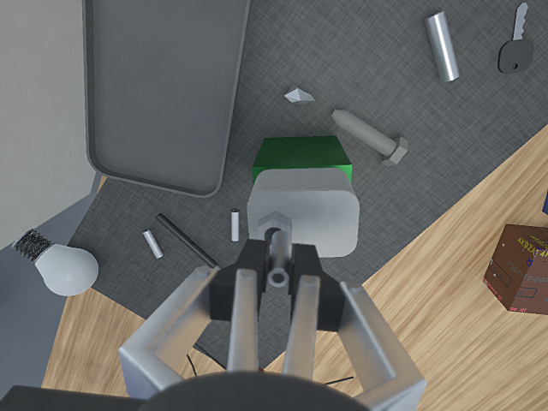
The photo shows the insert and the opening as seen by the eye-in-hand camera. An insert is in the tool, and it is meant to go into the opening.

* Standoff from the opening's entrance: 10.6 mm
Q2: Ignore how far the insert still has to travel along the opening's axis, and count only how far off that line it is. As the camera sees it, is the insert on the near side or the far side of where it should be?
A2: the near side
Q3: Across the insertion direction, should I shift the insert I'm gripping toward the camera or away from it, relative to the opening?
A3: I should shift it away from the camera.
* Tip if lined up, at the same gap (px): [273, 247]
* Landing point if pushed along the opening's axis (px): [282, 228]
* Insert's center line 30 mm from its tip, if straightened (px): [278, 275]
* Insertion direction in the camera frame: [0.07, -0.40, 0.91]
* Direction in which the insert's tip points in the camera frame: [0.06, -0.40, 0.91]
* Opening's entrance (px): [274, 236]
